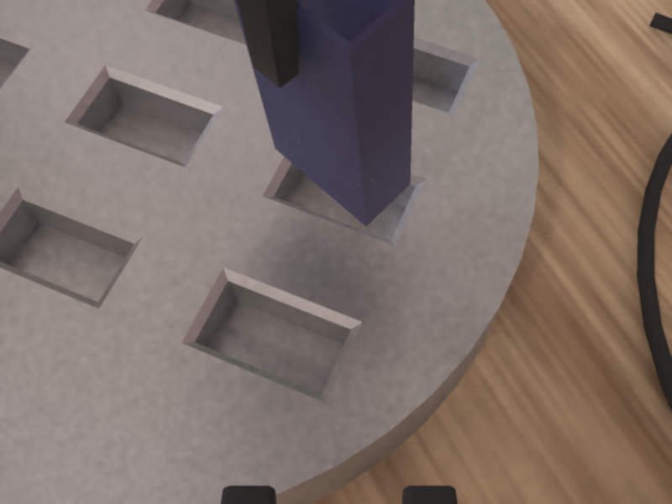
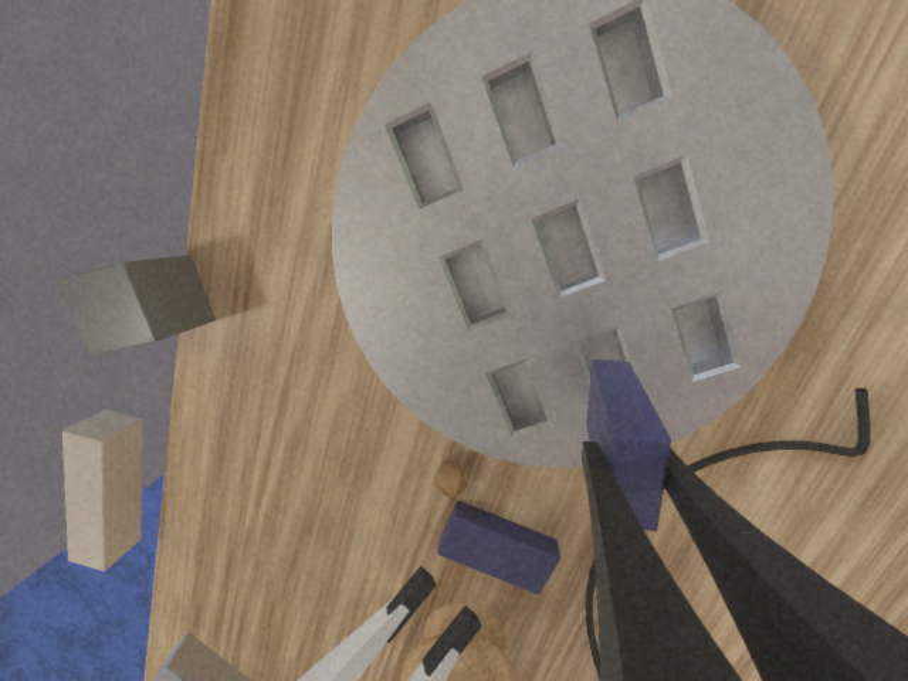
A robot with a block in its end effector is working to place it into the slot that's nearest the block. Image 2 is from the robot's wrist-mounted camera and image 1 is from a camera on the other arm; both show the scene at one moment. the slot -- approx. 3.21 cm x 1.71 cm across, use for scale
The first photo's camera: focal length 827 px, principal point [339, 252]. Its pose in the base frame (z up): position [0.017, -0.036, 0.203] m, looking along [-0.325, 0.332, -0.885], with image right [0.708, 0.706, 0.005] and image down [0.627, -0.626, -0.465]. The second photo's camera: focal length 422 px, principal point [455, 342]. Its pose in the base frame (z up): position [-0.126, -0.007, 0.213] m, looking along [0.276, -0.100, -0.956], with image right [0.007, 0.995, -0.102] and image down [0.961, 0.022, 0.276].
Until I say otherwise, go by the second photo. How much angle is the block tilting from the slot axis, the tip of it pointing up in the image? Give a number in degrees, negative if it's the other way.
1

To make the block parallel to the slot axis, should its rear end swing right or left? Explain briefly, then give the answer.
Tip at [606, 393]
50 mm back along its center line: [627, 456]
If it were straight, that would be at [646, 457]
The difference has a component of 18.9 px left
At about 3.39 px/mm, that's 18.9 / 3.39 = 5.6 mm
Its rear end leans asin(5.6 / 50) = 6° that way, so its tip points right
So: right

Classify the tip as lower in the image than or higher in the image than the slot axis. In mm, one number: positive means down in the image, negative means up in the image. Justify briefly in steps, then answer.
Tip at [606, 393], slot at [609, 370]
Gap along the axis ≈ 18.3 mm
Pushed straight in, it lands at [597, 377]
Its miss has a component of 8.0 px down in the image
Scale that way ≈ 2.06 px/mm
Offset = 8.0 / 2.06 = 3.9 mm
So: 3.9

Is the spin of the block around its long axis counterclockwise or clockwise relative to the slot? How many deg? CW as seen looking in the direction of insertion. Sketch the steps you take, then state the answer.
Across its tip, its midline runs from [591, 391] to [622, 394]
Matched to the slot, that would run from [591, 397] to [622, 388]
So it's rolled about 22° clockwise
So: clockwise, 22 degrees

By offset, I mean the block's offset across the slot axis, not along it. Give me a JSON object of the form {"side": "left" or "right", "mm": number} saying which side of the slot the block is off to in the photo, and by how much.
{"side": "left", "mm": 5.0}
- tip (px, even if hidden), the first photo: [341, 168]
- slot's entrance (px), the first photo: [344, 187]
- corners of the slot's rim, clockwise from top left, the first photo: [300, 141], [416, 182], [391, 236], [272, 192]
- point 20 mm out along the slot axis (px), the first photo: [345, 141]
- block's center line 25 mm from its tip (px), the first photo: [333, 108]
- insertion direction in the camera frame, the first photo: [0.00, 0.46, 0.89]
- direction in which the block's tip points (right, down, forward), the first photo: [0.07, 0.39, 0.92]
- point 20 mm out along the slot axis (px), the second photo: [621, 386]
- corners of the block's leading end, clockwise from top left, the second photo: [594, 361], [626, 362], [619, 424], [588, 421]
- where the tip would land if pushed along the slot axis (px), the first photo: [341, 208]

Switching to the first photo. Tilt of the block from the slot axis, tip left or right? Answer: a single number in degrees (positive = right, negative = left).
4

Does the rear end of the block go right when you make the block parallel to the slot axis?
yes
